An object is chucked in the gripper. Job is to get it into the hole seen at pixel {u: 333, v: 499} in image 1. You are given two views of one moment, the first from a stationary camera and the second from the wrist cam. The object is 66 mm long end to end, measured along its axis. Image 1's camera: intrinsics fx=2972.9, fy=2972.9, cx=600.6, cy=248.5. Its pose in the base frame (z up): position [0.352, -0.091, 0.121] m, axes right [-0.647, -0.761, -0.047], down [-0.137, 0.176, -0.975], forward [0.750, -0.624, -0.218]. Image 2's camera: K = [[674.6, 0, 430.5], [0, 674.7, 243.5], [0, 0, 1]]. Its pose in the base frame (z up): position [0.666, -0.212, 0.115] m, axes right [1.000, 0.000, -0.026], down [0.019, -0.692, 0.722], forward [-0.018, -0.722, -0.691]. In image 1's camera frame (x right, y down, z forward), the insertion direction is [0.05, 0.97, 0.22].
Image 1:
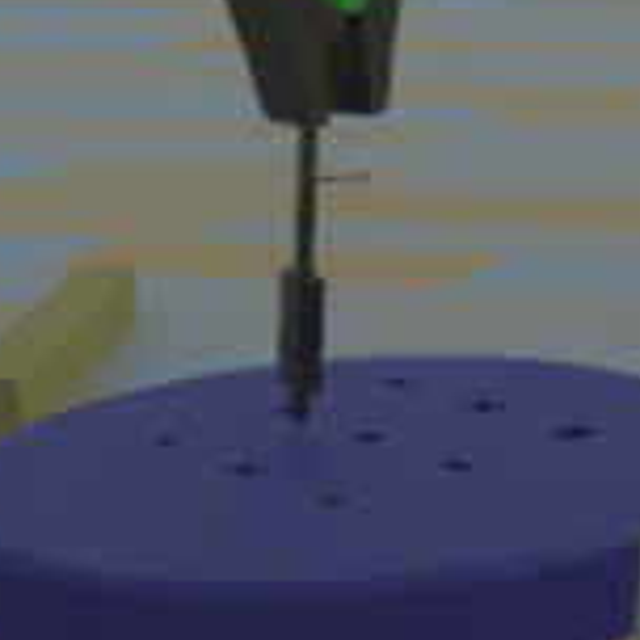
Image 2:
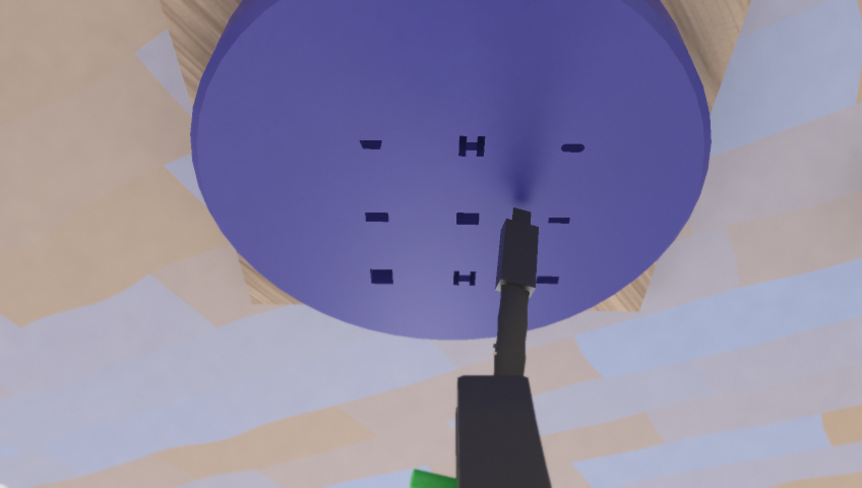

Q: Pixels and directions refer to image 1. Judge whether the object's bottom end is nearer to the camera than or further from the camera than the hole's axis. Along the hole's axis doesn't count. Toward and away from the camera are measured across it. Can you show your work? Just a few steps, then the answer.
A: Image 1: tip at (298, 418), hole at (333, 499)
Image 2: tip at (520, 212), hole at (371, 144)
Let g be the gap along the axis, d the offset away from image 1's camera, and s the offset to the right in image 1
s ≈ -3.8 mm
In image 1 it looks 11.5 mm out along the axis: 0.96 g + 0.29 d = 11.5
In image 2 it looks 33.2 mm across the axis (right is positive): 0.91 d - 0.4 s = 33.2
Solving: g = 1.5 mm, d = 34.8 mm
Answer: Further
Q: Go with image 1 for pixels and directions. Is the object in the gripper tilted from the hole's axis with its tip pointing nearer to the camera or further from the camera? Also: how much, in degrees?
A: Further, 4°
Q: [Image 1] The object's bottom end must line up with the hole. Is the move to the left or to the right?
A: Right
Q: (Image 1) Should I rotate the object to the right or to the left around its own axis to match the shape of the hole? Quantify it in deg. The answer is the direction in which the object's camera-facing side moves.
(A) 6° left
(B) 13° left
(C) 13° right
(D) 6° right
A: C
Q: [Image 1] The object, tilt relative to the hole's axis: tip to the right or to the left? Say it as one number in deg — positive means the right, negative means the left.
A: -6
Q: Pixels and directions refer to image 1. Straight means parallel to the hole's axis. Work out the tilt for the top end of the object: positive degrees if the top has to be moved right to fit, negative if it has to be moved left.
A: -6°
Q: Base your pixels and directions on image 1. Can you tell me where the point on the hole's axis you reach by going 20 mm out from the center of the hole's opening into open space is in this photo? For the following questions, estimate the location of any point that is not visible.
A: (322, 346)
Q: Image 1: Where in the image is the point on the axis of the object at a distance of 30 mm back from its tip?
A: (305, 208)
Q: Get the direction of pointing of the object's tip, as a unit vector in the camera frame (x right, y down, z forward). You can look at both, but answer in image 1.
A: [-0.06, 0.96, 0.27]
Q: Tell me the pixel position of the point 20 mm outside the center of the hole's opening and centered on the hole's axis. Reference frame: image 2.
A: (361, 215)
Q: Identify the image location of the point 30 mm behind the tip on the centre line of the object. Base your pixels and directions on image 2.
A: (512, 329)
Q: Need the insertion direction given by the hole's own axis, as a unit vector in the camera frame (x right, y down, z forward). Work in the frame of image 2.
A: [0.03, -0.72, 0.69]
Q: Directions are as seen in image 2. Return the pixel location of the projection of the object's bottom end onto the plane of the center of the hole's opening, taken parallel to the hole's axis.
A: (520, 207)
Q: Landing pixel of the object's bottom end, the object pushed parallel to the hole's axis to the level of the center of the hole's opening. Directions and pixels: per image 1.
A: (298, 428)
